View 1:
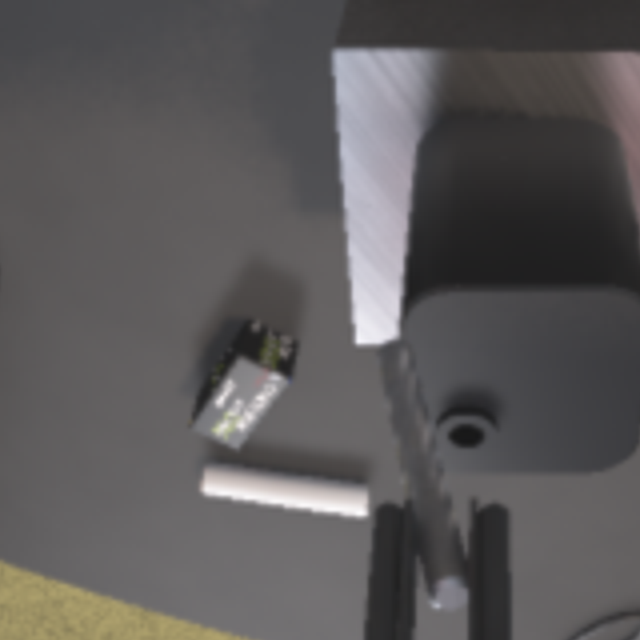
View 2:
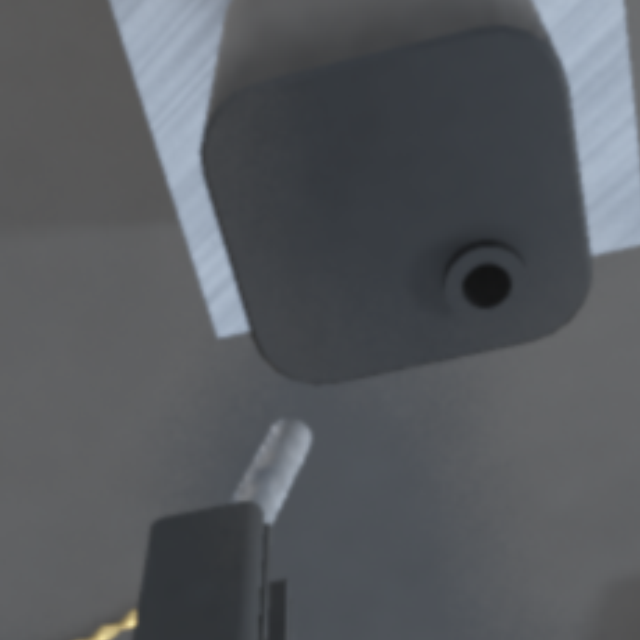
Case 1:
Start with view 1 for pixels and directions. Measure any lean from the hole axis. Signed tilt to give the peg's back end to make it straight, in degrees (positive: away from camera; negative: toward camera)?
+9°
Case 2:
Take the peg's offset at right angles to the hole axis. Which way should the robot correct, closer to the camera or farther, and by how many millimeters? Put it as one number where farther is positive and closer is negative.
+27 mm
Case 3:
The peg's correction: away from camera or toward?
Away from the camera.
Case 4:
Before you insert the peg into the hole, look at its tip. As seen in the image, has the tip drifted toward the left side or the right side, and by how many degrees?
The left side, 11 degrees
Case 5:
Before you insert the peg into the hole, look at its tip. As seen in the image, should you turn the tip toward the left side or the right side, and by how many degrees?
The right side, 11 degrees
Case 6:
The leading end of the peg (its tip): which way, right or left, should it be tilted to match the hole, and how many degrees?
Right, 11°
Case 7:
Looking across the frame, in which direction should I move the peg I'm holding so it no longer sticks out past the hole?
To the right.
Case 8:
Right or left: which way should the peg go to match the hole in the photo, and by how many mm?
Right, 12 mm
